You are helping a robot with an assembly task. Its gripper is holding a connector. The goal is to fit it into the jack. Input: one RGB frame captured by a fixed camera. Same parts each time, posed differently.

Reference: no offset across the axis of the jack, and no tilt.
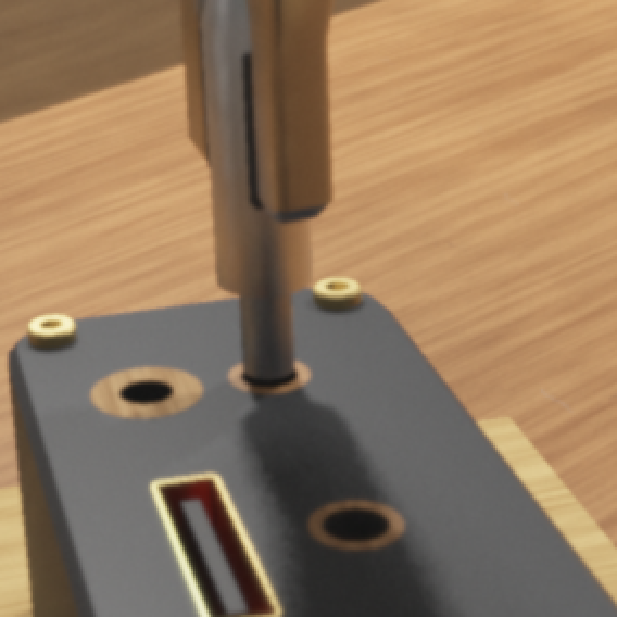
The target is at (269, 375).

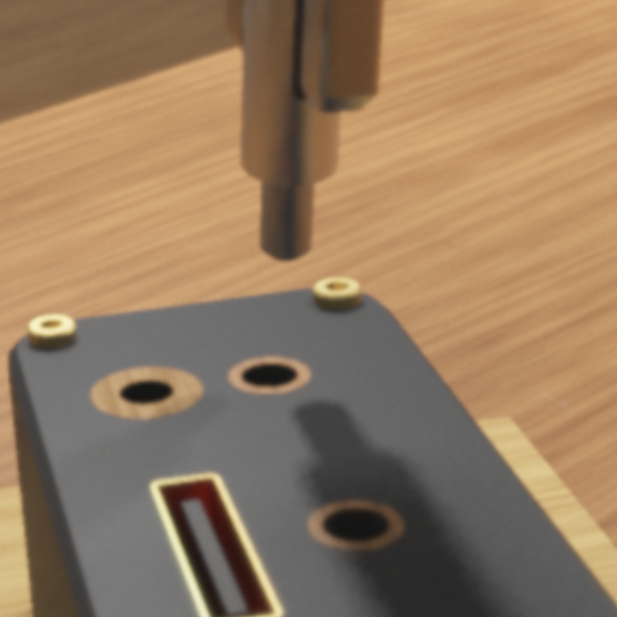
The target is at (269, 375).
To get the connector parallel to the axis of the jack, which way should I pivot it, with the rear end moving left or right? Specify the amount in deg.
Left, 4 degrees
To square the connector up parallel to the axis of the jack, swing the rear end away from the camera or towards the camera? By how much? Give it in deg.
Away, 11 degrees
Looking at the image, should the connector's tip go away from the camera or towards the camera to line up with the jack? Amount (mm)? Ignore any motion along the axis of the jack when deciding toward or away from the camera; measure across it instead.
Towards, 4.2 mm
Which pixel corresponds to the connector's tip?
(285, 251)

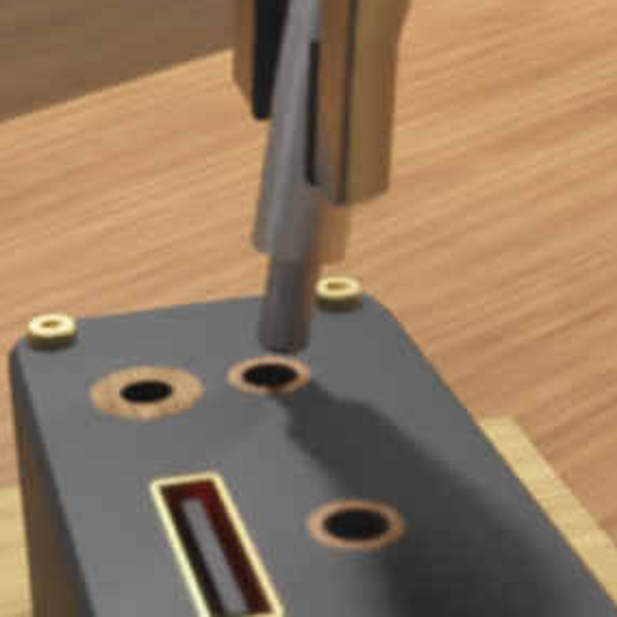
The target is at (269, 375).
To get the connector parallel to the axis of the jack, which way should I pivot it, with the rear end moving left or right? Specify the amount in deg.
Left, 12 degrees
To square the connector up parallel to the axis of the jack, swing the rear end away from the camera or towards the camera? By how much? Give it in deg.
Towards, 6 degrees
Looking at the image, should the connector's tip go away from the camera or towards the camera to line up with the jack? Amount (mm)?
Towards, 0.6 mm
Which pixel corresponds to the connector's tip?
(280, 348)

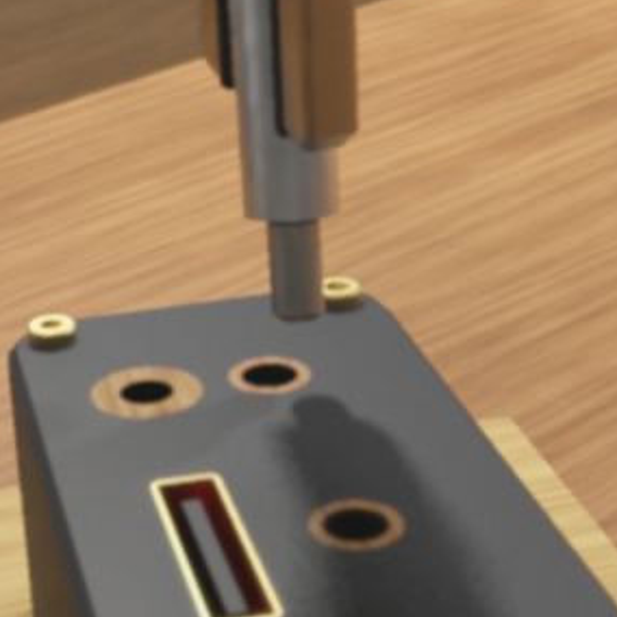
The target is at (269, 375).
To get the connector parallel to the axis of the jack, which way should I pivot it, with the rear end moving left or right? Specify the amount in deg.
Right, 1 degree
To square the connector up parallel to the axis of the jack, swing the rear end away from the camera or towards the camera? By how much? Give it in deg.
Towards, 12 degrees
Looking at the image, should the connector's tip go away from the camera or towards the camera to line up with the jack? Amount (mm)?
Away, 0.8 mm
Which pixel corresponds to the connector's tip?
(298, 318)

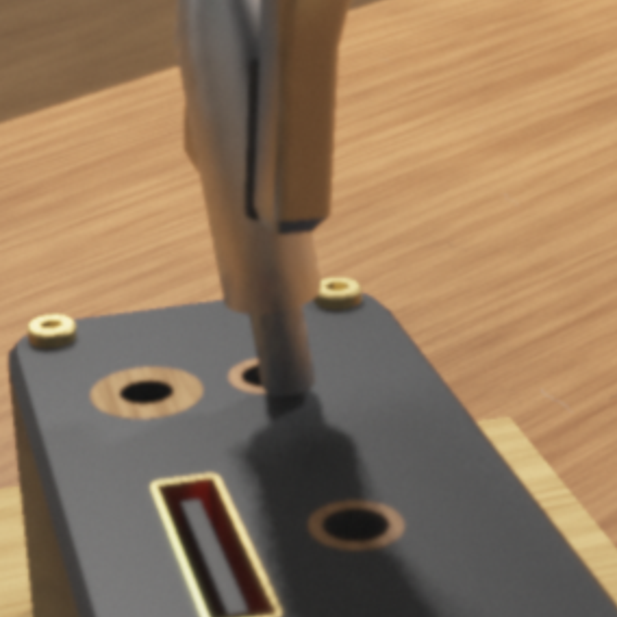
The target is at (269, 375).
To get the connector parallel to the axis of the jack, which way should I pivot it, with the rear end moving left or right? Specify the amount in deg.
Right, 7 degrees
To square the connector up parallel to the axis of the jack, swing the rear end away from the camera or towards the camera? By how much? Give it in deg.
Towards, 1 degree
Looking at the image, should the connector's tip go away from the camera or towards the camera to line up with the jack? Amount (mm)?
Away, 4.5 mm
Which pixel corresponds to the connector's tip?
(290, 390)

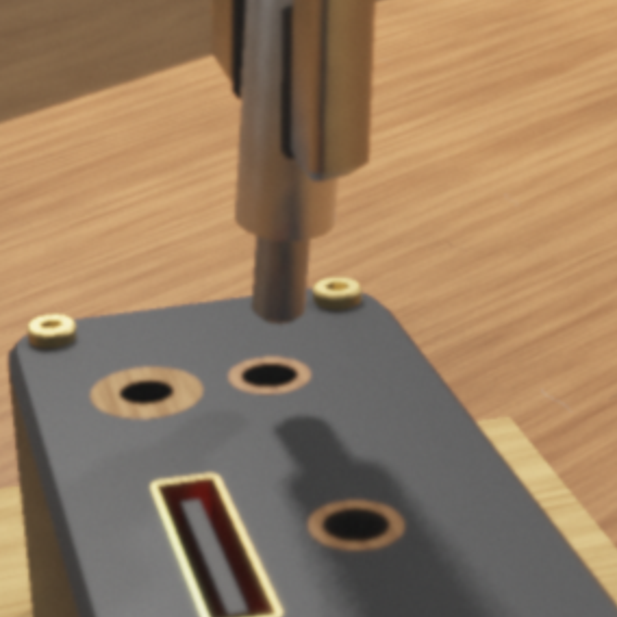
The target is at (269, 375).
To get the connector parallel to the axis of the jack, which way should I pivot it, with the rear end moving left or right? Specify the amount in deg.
Left, 6 degrees
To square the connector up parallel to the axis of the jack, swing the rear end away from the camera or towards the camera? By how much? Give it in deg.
Away, 5 degrees
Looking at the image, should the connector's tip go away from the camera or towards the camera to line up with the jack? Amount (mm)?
Away, 3.0 mm
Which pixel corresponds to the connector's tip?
(277, 315)

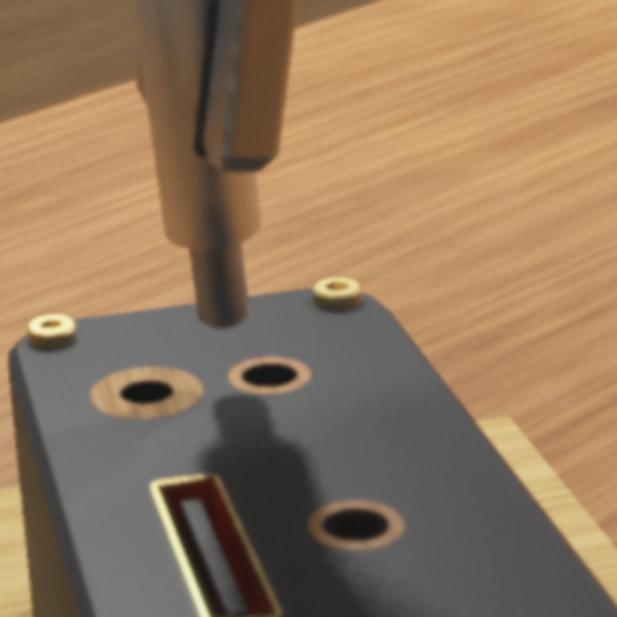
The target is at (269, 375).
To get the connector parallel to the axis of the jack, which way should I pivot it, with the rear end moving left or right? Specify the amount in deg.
Right, 3 degrees
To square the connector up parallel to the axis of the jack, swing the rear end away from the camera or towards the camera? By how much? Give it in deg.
Away, 6 degrees
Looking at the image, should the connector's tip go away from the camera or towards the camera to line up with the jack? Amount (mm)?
Towards, 0.5 mm
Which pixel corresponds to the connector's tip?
(224, 319)

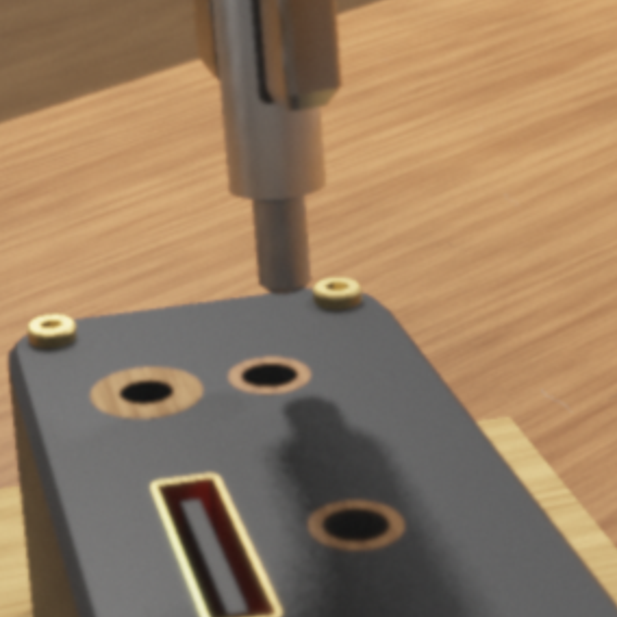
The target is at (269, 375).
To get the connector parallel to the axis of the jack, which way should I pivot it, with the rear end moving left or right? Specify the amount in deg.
Right, 2 degrees
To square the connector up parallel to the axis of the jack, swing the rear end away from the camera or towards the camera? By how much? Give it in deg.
Towards, 6 degrees
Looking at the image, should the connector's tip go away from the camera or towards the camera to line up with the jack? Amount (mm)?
Towards, 1.5 mm
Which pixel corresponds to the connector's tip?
(285, 288)
